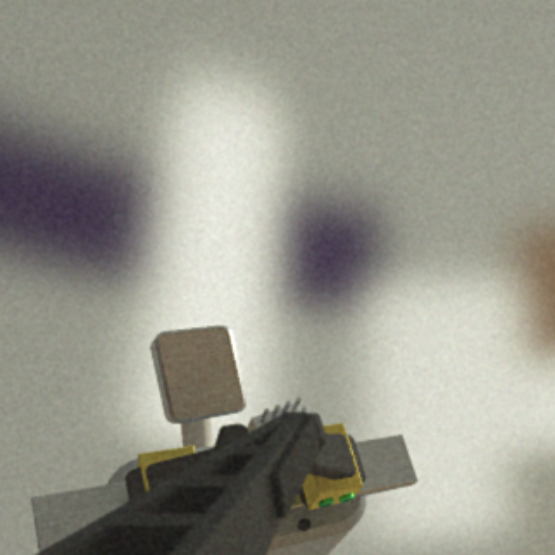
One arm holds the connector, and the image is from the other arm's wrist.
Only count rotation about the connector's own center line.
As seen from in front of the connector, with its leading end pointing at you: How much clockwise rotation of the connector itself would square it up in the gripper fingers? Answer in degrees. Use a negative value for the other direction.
12

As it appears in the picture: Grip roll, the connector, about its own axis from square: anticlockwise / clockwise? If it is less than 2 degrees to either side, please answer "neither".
Anticlockwise

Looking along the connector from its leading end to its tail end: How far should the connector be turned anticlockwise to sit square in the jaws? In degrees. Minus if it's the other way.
-12

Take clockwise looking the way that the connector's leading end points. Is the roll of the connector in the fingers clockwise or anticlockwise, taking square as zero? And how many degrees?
Clockwise, 12 degrees
